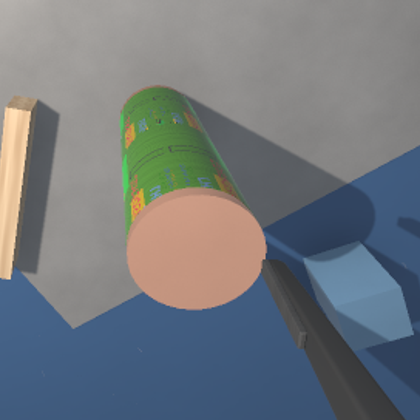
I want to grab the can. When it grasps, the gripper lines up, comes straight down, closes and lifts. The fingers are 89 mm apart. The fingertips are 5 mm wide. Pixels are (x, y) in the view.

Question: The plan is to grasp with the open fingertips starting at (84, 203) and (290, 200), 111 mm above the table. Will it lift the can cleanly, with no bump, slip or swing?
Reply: Yes
